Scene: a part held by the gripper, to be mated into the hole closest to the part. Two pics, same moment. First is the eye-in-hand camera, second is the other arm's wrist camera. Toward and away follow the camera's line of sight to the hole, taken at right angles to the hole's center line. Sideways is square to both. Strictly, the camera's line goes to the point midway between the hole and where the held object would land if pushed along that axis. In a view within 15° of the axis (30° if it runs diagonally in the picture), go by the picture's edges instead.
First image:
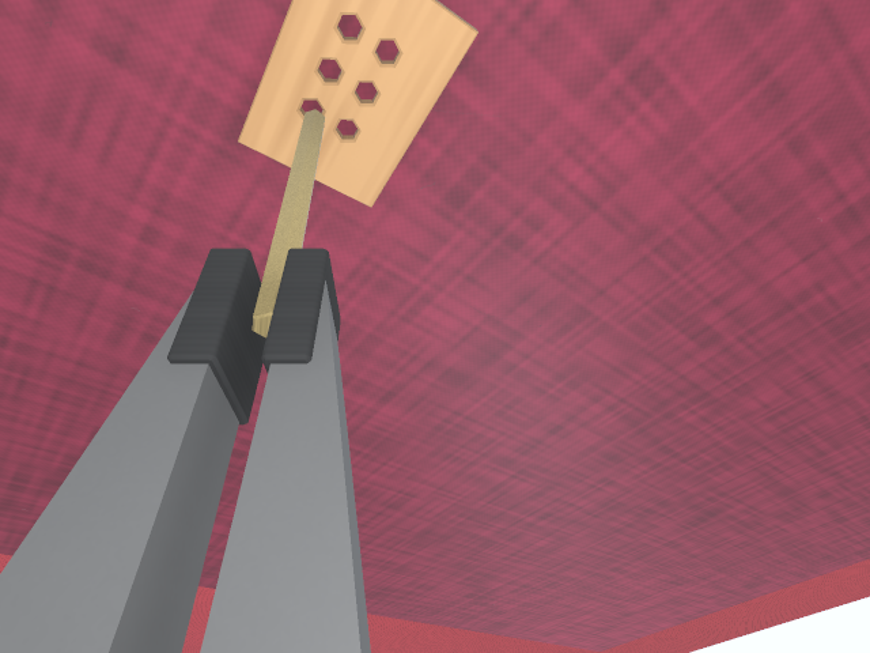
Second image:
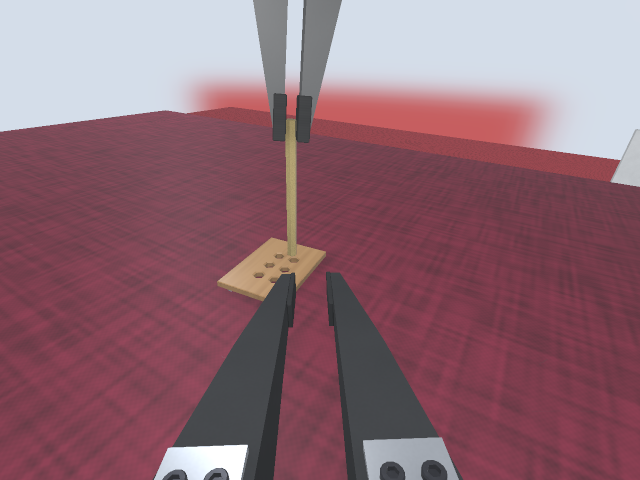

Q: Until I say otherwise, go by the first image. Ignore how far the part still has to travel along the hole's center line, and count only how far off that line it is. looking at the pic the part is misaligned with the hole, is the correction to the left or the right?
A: to the left

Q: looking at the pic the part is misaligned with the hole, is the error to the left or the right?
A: to the right

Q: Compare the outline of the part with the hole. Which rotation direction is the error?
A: Counterclockwise
